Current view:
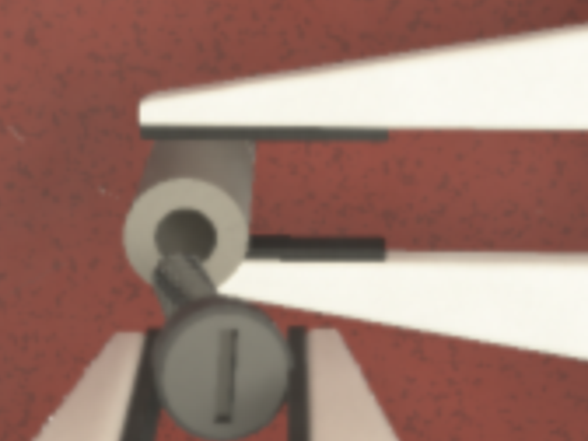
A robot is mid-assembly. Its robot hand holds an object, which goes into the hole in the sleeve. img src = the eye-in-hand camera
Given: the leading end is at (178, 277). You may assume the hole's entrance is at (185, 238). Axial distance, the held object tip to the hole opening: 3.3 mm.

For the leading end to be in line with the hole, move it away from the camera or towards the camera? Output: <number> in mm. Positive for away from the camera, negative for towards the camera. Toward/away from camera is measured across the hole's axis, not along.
-4.9
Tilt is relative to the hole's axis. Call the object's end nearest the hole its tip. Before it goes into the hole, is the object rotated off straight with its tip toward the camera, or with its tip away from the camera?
It's rotated with its tip away from the camera.
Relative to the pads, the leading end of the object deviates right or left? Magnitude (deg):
left, 10°
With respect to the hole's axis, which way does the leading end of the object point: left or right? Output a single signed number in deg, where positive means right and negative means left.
-7
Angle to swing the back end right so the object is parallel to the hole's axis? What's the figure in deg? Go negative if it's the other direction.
-7
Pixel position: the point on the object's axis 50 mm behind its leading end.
(219, 361)
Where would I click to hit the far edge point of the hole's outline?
(179, 267)
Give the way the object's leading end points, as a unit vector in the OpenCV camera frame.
[-0.17, -0.08, 0.98]
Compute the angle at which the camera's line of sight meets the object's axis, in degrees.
12°
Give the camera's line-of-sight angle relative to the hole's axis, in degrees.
19°
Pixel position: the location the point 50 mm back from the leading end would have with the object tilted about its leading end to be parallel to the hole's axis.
(145, 433)
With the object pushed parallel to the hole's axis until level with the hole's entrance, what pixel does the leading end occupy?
(180, 269)
